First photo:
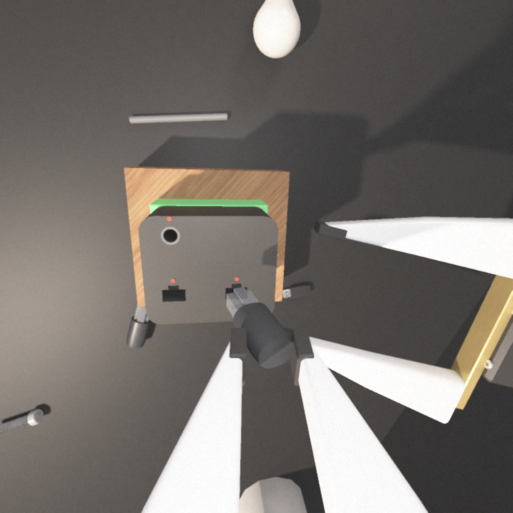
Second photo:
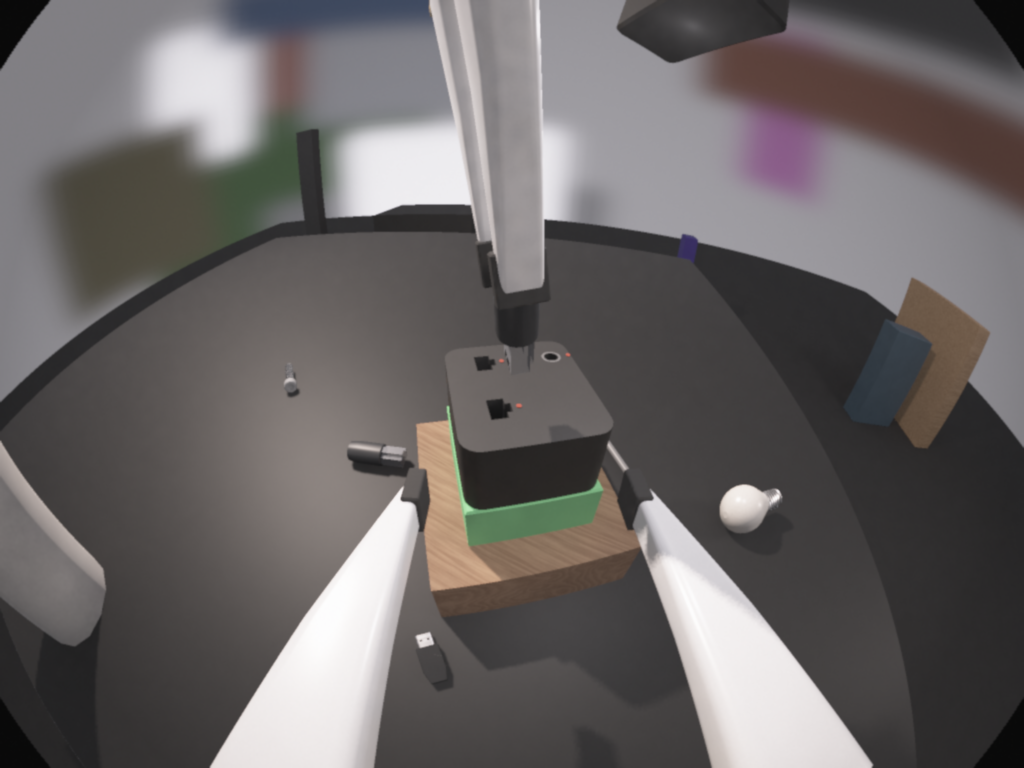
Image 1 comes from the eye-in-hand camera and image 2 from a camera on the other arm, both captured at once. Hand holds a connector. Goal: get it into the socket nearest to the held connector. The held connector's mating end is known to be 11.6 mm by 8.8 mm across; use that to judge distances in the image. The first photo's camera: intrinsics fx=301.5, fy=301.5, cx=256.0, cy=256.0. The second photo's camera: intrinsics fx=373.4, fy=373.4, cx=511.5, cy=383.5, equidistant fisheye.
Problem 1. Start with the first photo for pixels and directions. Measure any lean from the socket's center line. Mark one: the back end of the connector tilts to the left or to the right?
right
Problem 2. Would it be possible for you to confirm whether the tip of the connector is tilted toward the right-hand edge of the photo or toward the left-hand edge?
It is tilted toward the left-hand edge.
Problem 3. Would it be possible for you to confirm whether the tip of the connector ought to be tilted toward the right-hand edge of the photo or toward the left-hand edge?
It ought to be tilted toward the right-hand edge.
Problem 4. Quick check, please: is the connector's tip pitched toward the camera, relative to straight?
Yes
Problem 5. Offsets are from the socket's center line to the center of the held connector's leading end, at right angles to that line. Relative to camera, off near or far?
Near
